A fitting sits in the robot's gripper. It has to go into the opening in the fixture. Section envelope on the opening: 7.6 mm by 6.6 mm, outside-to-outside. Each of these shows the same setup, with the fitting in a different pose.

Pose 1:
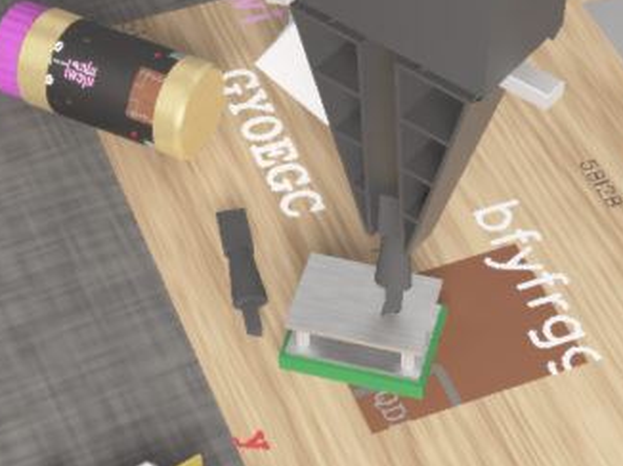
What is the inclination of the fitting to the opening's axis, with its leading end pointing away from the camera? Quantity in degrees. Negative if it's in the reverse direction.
1
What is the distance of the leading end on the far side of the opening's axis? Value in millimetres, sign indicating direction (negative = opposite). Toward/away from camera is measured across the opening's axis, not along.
-0.6

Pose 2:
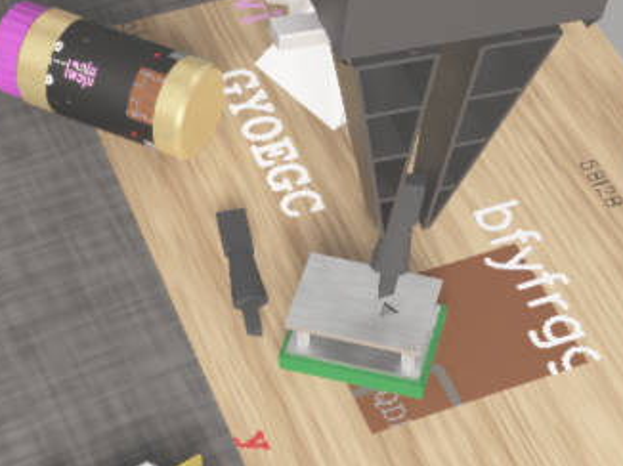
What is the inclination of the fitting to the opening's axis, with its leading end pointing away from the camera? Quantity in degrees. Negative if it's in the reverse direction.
1
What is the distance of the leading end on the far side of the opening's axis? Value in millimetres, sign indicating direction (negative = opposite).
1.6
